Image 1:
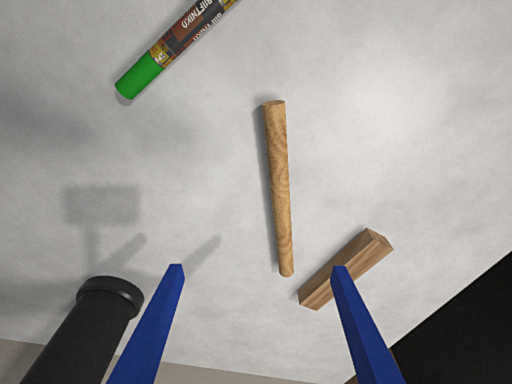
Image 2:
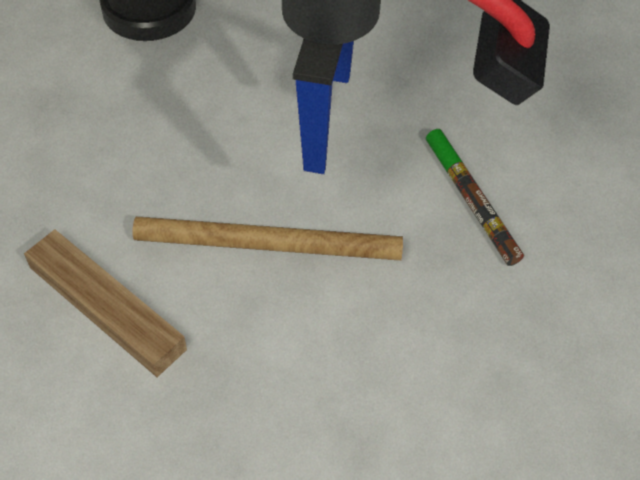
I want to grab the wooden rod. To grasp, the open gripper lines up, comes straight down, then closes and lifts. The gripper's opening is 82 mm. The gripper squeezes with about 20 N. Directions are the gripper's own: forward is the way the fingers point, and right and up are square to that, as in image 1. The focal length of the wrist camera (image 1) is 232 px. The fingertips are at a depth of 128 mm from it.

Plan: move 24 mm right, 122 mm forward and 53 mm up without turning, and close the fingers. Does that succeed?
Yes.

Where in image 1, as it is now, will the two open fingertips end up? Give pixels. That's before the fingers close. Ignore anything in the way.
[239, 116] and [332, 117]

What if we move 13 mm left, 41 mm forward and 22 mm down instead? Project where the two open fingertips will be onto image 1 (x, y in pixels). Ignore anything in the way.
[185, 245] and [294, 246]

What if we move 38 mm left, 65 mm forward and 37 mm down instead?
[167, 237] and [261, 238]

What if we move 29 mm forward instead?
[195, 235] and [320, 236]

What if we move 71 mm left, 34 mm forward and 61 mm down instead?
[120, 285] and [220, 287]
